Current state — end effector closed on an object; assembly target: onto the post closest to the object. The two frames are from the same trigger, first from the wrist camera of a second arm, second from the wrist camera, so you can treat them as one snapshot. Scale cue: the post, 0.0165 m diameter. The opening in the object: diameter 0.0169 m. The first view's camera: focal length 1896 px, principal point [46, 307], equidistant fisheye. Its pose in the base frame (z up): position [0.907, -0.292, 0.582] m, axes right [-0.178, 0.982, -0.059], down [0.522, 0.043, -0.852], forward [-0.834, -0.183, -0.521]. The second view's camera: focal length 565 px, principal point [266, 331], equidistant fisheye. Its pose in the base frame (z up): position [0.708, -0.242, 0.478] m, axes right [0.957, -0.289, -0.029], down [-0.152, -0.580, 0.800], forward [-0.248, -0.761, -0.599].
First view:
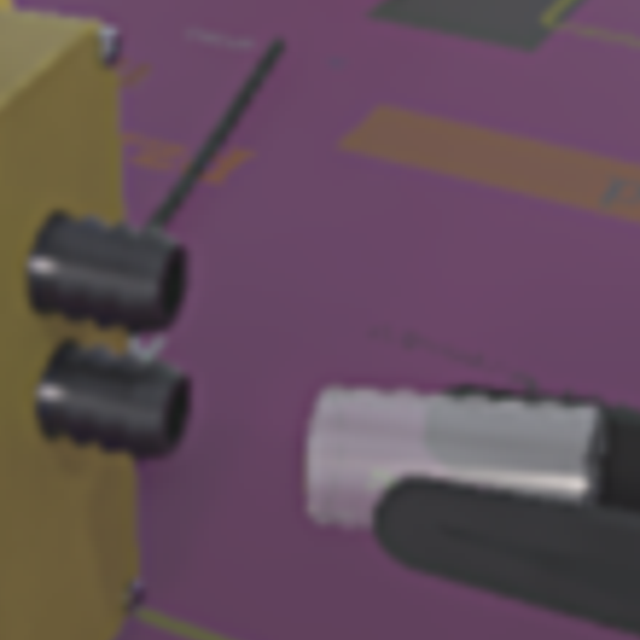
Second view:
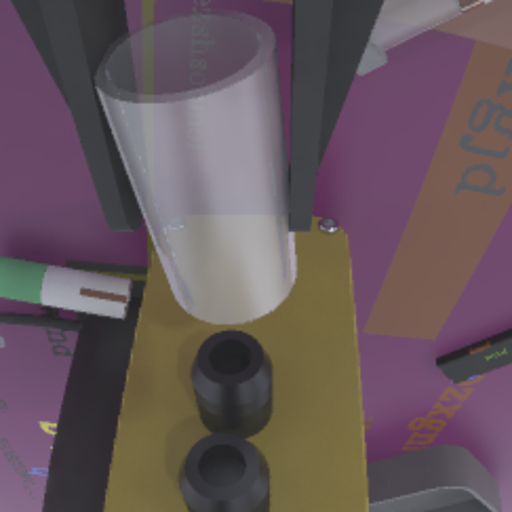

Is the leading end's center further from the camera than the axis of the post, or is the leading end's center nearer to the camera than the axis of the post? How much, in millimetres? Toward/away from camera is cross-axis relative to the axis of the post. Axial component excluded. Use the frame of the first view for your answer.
Nearer, 1.8 mm
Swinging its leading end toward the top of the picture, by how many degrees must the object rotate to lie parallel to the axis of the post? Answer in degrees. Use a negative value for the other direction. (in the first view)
+7
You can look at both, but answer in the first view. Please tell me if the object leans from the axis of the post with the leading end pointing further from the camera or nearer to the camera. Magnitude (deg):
Nearer, 1 degree
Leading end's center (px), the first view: [324, 454]
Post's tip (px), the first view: [176, 416]
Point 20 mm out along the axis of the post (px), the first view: [300, 444]
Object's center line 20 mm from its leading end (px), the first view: [457, 467]
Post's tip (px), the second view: [230, 356]
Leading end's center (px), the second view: [233, 271]
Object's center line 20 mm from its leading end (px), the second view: [211, 179]
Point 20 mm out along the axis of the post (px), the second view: [223, 287]
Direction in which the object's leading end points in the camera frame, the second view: [0.09, 0.52, 0.85]
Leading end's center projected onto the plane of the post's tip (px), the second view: [240, 359]
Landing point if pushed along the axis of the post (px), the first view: [171, 419]
